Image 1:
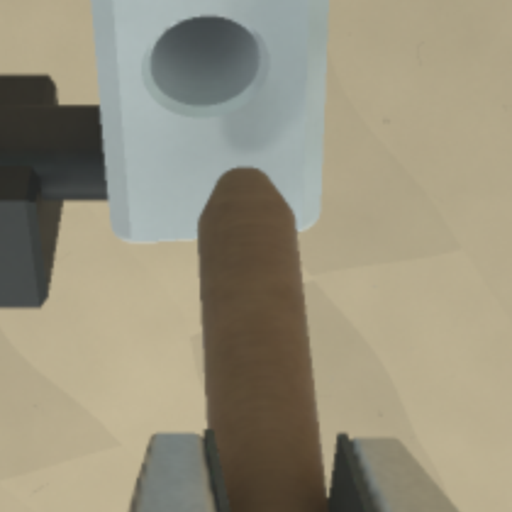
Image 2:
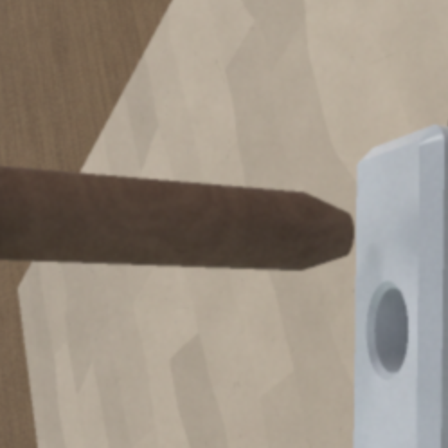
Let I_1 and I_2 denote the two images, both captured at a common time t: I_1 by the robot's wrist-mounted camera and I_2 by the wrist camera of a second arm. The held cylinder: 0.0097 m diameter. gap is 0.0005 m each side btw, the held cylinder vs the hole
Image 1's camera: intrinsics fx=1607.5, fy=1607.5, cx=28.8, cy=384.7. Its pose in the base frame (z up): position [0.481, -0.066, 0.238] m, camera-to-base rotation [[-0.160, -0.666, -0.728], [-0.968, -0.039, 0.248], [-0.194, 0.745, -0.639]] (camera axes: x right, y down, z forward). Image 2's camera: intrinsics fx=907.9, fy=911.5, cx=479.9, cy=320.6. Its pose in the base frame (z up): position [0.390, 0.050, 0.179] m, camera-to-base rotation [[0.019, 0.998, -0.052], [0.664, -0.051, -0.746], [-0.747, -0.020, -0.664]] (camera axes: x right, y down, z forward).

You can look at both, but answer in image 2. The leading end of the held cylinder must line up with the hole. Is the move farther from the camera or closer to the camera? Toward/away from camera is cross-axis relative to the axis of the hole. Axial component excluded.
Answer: Closer
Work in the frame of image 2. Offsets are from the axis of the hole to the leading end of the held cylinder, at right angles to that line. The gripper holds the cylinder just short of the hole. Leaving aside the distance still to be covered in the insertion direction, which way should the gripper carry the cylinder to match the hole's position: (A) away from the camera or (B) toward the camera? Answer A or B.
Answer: B
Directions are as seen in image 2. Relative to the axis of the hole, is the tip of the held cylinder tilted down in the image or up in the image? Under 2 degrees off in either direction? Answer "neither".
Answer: neither
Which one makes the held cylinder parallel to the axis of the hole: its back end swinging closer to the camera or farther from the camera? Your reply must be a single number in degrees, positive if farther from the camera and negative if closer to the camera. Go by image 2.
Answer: 1
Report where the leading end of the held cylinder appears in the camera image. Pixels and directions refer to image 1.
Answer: (243, 188)
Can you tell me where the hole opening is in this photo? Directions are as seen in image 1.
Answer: (205, 67)
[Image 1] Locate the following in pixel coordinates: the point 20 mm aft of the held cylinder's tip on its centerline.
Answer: (254, 330)
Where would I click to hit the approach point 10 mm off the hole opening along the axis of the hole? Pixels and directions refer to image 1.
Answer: (211, 132)
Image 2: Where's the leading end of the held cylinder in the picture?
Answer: (345, 234)
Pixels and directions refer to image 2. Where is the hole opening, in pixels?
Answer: (386, 330)
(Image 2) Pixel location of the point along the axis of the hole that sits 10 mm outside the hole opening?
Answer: (310, 329)
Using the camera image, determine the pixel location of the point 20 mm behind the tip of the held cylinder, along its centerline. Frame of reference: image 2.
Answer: (182, 224)
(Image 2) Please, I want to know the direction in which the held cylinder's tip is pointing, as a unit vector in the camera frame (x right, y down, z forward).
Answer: [0.84, 0.01, 0.53]
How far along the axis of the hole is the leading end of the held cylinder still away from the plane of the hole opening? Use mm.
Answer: 4.3 mm
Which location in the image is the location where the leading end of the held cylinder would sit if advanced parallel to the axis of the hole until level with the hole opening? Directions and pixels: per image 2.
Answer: (376, 236)
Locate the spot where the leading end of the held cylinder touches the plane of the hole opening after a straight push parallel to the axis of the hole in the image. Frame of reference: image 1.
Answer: (240, 160)
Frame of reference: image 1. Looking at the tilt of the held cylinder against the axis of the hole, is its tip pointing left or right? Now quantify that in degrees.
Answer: 1 degree right
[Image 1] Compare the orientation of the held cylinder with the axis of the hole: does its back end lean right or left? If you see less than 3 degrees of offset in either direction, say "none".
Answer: none
